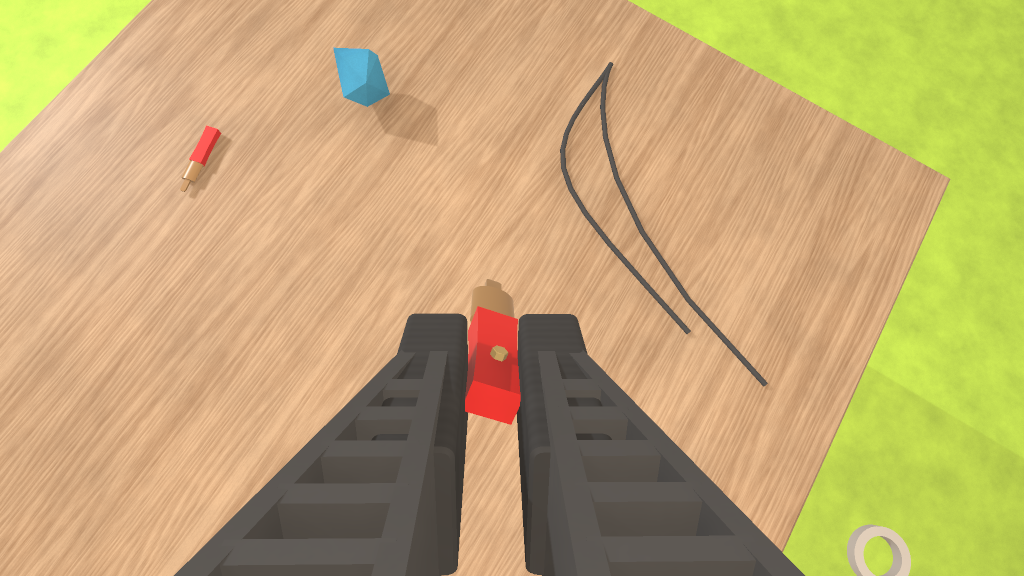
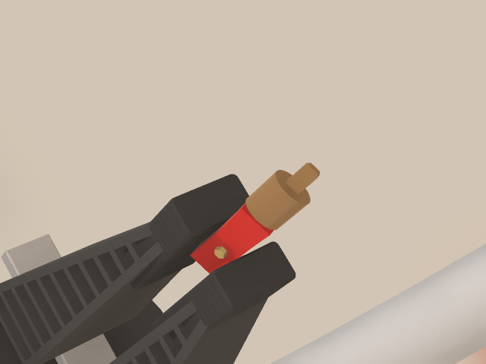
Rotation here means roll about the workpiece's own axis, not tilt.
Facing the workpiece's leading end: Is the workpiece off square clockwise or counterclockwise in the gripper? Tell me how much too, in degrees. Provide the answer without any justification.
20° counterclockwise
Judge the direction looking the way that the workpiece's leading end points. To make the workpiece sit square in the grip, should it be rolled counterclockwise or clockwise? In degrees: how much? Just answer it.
20° counterclockwise
